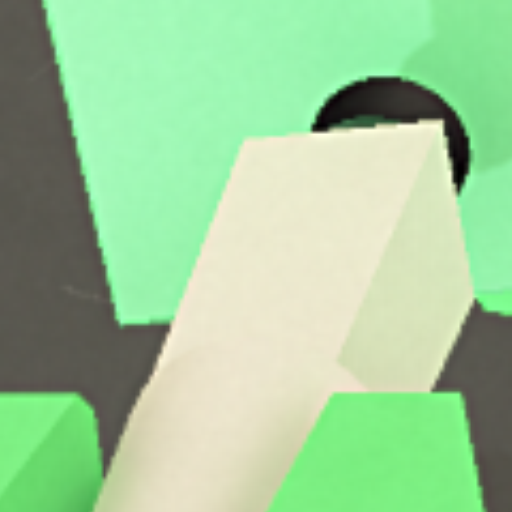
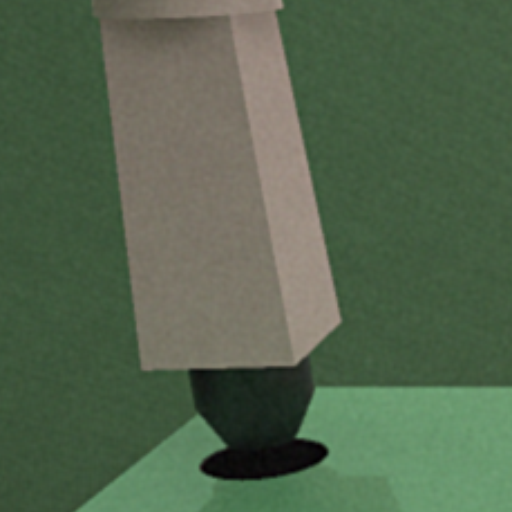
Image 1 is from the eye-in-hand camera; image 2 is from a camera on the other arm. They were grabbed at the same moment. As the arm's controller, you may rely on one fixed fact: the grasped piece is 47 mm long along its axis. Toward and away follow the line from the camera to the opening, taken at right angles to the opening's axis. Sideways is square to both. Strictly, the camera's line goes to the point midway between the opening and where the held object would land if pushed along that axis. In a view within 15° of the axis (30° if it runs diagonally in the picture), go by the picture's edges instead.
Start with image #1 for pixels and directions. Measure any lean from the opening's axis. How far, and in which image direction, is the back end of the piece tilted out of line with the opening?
3° to the right
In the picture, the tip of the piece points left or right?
left
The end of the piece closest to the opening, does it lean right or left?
It leans left.
